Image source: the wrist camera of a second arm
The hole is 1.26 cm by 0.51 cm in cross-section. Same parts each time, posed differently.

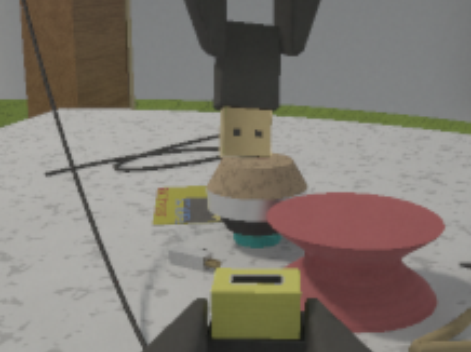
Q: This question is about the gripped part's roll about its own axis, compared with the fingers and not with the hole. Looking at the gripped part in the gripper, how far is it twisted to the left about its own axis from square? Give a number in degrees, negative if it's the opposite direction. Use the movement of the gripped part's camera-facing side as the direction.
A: -1

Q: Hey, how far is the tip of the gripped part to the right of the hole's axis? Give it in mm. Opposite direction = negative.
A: -2.8

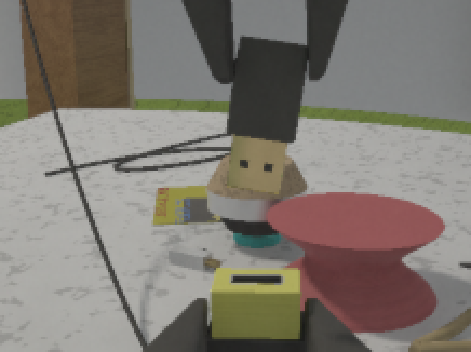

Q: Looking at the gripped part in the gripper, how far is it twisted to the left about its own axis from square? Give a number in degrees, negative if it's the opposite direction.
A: 0

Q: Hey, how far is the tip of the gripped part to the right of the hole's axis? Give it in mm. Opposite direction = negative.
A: -0.8

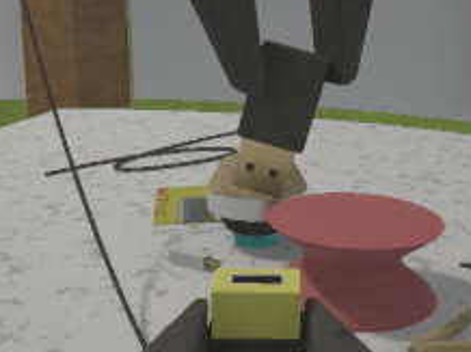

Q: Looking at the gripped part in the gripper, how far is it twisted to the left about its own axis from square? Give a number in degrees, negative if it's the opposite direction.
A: 26

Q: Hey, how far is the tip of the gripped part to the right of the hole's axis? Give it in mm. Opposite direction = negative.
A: -0.1

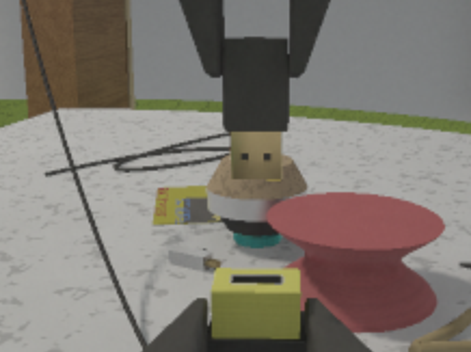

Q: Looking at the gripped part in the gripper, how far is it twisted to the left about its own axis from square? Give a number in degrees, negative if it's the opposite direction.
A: 0

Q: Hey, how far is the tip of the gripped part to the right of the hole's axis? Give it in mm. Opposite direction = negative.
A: 0.0
